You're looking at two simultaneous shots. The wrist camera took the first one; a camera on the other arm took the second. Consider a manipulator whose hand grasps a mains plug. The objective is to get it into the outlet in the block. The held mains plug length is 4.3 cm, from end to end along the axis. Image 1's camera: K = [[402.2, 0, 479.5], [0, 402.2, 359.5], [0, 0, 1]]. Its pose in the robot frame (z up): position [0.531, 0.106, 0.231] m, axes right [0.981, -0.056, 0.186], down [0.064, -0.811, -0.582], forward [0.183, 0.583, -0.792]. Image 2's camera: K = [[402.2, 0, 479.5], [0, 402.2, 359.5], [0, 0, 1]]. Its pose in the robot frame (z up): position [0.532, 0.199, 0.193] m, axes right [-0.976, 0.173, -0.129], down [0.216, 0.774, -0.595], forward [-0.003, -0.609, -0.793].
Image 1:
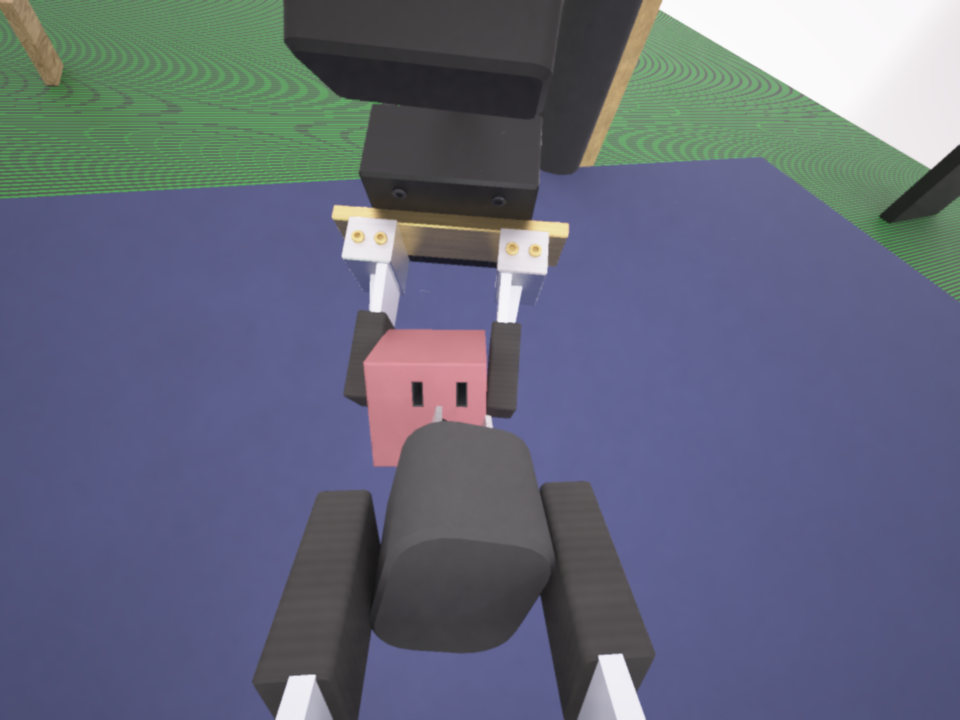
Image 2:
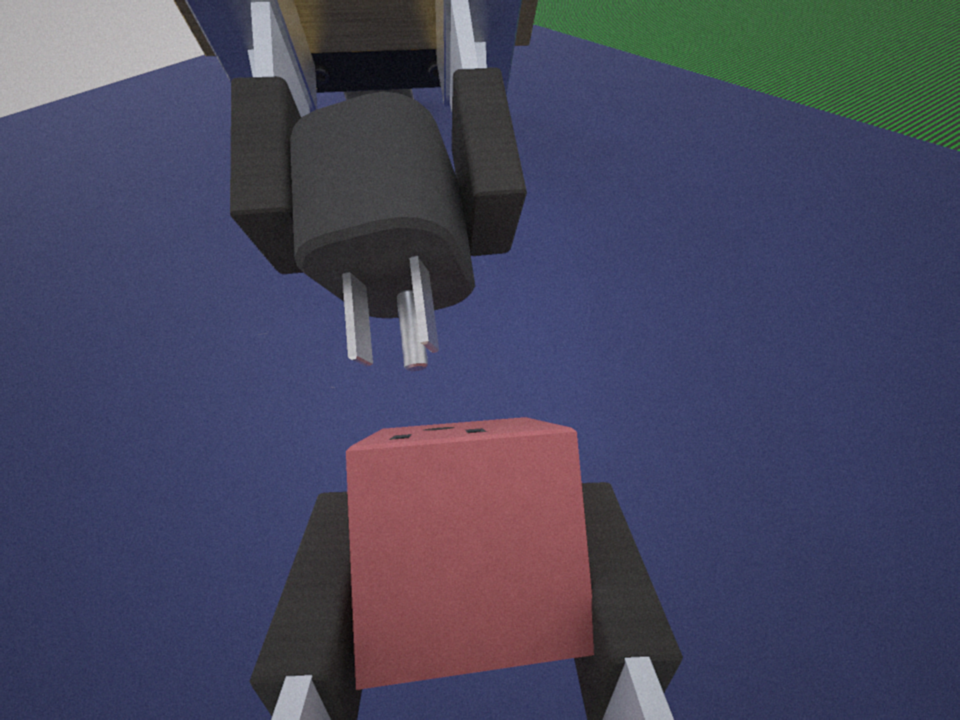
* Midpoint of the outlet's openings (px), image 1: [440, 410]
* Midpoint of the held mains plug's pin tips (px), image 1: [455, 434]
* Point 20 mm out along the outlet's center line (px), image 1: [432, 448]
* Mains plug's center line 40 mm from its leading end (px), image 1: [458, 587]
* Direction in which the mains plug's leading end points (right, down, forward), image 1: [-0.06, -0.52, 0.85]
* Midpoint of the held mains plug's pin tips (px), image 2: [405, 362]
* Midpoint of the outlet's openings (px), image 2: [438, 431]
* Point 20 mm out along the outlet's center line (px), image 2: [431, 324]
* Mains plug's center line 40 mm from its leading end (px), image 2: [386, 181]
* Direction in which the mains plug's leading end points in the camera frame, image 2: [0.15, 0.95, -0.26]
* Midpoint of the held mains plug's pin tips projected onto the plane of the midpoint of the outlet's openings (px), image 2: [410, 433]
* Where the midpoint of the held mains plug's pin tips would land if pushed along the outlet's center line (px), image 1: [457, 410]

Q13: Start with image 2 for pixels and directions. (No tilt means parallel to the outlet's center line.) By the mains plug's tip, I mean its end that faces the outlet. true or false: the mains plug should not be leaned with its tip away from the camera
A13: false

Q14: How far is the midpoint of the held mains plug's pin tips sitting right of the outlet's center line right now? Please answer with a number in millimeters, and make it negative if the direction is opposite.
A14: -5.2

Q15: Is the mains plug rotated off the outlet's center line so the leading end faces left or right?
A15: Right

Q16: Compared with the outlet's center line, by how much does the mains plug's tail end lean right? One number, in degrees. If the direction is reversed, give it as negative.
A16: -3

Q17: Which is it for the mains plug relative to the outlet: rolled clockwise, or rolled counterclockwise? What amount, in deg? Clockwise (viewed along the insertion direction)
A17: Clockwise, 16 deg

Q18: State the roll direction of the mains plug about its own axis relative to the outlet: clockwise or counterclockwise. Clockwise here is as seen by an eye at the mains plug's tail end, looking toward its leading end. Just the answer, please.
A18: Clockwise

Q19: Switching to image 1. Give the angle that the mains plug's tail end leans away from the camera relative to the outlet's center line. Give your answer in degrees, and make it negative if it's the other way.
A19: +10

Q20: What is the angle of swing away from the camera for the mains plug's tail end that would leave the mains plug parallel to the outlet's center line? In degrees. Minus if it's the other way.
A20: -10

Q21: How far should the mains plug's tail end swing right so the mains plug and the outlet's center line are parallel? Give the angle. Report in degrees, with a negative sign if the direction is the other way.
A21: -5
